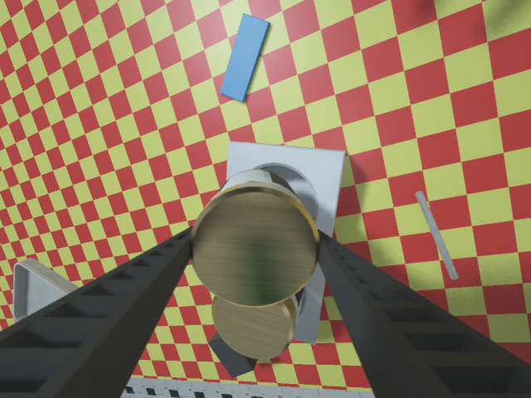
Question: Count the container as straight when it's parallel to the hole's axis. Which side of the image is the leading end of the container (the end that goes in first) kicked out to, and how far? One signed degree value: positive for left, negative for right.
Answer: 19°

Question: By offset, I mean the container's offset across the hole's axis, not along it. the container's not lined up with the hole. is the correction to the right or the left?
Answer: to the right
